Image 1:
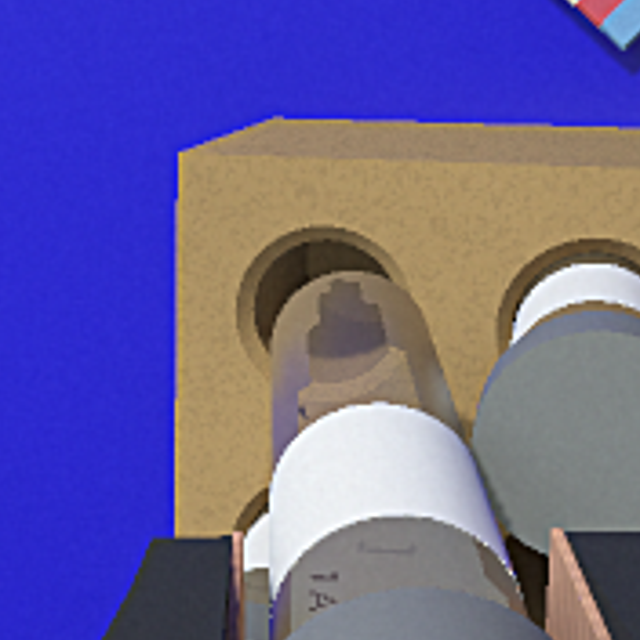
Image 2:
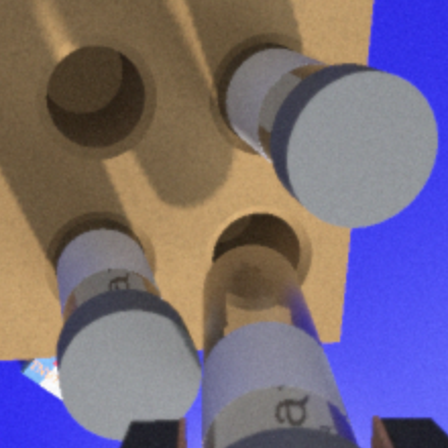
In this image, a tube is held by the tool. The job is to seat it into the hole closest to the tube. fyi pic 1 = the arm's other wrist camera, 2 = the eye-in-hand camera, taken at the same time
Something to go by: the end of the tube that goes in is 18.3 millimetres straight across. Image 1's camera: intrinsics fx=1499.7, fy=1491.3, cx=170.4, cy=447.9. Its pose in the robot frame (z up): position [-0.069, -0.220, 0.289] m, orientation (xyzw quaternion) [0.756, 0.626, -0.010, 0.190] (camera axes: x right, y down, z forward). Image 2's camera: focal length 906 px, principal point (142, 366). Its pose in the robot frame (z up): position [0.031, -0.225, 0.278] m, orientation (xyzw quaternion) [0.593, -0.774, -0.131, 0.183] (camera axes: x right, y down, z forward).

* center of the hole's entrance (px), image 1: (323, 315)
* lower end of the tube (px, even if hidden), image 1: (349, 345)
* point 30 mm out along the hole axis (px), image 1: (279, 367)
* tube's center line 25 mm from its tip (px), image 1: (361, 416)
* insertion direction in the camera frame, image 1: [0.25, -0.28, 0.93]
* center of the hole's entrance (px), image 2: (258, 259)
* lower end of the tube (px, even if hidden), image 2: (250, 290)
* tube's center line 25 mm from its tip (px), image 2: (257, 332)
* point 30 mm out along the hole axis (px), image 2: (299, 311)
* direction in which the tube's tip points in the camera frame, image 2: [0.06, -0.35, 0.93]
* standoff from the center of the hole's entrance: 17.7 mm
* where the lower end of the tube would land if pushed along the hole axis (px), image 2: (230, 261)
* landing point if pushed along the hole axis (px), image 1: (369, 316)
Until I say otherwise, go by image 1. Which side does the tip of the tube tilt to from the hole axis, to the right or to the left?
left
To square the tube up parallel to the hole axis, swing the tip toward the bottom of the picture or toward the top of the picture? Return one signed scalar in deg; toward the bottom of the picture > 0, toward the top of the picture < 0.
4
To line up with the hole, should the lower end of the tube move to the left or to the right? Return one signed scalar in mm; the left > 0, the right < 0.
6.0
